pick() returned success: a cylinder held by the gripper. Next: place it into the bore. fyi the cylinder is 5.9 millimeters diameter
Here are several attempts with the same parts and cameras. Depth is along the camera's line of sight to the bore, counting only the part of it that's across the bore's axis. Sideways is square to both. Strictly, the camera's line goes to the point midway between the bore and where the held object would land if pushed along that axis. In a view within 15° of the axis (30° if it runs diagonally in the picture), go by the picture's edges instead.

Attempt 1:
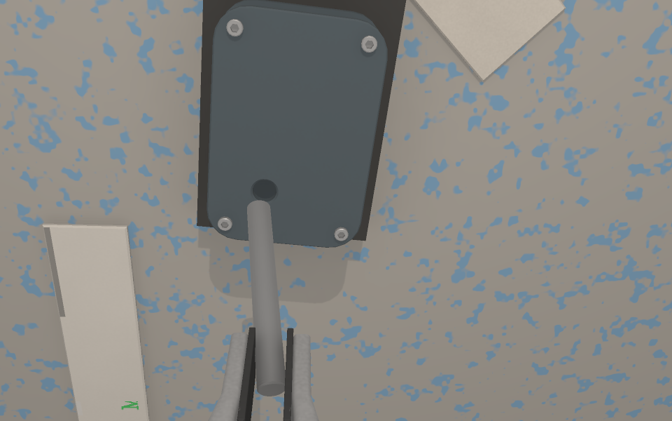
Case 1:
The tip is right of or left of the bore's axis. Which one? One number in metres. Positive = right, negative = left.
-0.0009

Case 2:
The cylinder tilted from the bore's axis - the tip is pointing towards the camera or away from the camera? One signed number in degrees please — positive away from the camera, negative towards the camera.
-20

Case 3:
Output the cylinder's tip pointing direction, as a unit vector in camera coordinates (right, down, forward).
[-0.14, -0.73, 0.67]

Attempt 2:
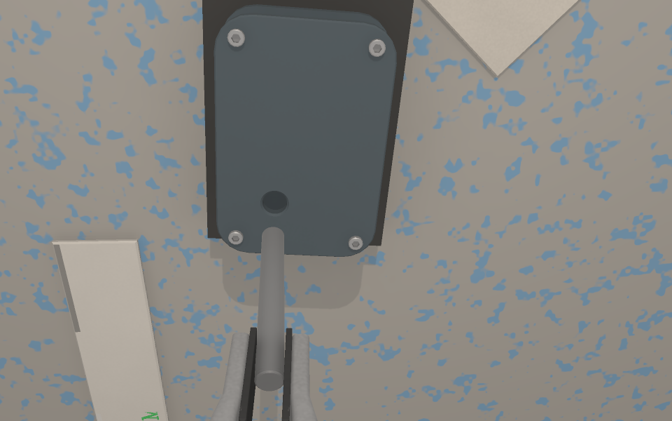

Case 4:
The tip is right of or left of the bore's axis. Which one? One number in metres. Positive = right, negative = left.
0.0004

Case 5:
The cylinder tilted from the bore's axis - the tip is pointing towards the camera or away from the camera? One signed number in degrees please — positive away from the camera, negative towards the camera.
-5

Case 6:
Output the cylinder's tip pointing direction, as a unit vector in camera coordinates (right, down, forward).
[-0.08, -0.54, 0.84]

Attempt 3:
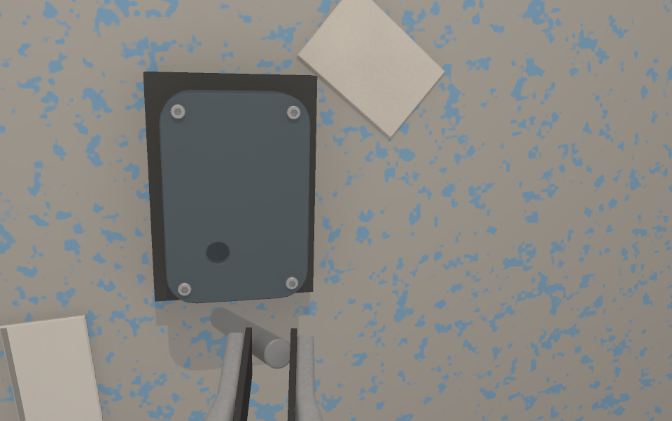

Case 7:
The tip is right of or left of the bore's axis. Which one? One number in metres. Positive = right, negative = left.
-0.0012

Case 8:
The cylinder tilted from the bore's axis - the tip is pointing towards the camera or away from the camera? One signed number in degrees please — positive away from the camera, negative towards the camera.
15

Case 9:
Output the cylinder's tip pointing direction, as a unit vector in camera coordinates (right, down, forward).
[-0.41, 0.03, 0.91]

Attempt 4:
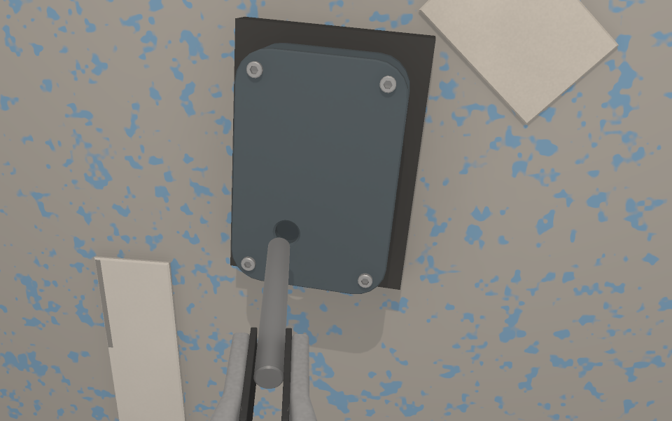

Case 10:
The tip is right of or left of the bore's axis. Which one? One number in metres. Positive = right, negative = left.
0.0000

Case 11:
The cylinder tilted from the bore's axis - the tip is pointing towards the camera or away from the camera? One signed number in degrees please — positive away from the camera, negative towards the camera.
-1

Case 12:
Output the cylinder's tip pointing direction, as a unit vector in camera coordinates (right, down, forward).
[-0.05, -0.46, 0.89]

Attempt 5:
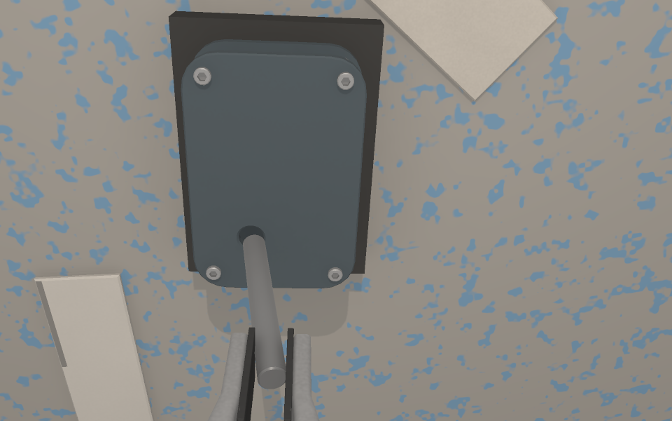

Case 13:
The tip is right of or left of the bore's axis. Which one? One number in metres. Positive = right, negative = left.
0.0010

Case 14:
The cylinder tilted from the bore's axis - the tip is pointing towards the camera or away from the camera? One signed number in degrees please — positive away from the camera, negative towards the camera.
-1

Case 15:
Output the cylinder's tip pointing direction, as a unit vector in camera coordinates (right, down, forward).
[-0.19, -0.48, 0.85]
